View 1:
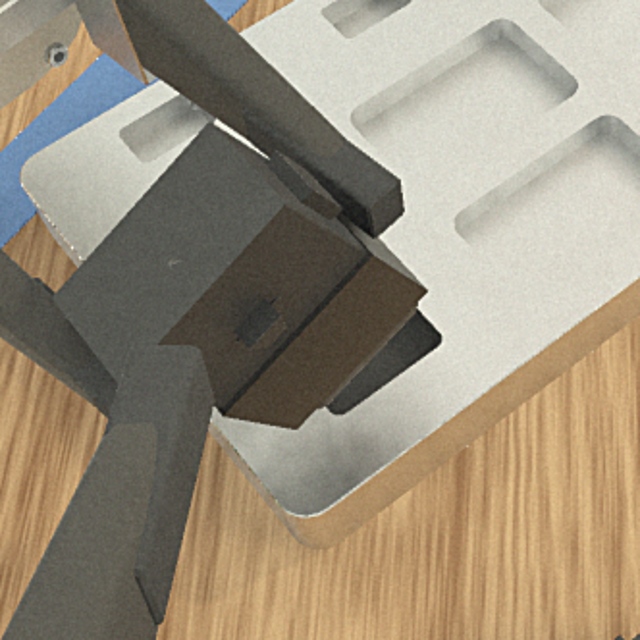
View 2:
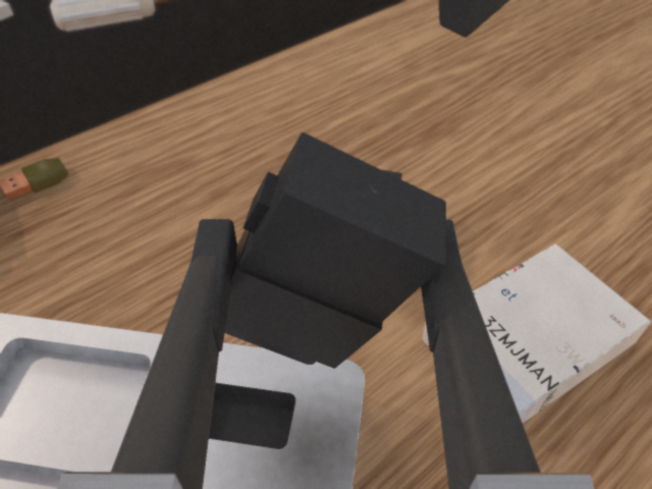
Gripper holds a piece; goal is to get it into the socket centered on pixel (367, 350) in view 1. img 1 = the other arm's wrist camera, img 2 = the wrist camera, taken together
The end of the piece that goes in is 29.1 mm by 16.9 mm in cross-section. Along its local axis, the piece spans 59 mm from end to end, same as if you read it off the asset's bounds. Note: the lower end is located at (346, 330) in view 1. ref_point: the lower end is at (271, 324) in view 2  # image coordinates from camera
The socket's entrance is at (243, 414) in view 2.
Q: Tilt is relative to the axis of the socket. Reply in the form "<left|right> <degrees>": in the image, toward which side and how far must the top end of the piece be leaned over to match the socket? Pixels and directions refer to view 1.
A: right 23
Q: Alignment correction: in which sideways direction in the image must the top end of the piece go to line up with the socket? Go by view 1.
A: Right
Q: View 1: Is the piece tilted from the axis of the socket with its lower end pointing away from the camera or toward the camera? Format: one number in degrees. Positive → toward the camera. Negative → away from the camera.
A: -11
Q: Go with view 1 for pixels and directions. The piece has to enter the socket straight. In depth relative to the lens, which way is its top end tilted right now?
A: Toward the lens
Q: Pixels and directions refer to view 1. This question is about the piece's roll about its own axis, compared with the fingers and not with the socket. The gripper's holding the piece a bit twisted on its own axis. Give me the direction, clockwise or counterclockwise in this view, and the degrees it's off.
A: Clockwise, 10°
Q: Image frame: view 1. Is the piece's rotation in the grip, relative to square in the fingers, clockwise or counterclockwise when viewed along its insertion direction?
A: Clockwise
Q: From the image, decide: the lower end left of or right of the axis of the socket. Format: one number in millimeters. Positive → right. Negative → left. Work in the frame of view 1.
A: -3.3
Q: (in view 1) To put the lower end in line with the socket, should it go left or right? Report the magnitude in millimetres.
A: right, 3.3 mm
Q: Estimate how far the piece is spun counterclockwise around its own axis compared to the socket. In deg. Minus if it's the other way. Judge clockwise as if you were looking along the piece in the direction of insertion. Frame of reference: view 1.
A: 0
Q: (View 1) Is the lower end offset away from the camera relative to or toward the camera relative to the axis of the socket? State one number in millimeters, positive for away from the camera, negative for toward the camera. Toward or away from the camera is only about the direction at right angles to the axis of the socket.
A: -14.2
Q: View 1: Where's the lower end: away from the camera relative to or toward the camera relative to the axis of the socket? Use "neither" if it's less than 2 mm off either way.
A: toward
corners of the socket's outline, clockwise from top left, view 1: (286, 361), (396, 285), (447, 340), (336, 420)
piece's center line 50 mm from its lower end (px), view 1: (198, 266)
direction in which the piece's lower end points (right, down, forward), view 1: [0.32, 0.15, 0.94]
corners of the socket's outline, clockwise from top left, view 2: (205, 381), (297, 394), (286, 450), (187, 435)
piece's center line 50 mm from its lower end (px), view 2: (353, 221)
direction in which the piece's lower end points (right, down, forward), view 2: [-0.43, 0.56, 0.71]
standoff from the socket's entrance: 35.6 mm
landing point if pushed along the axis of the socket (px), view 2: (279, 386)
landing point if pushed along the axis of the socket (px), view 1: (365, 409)
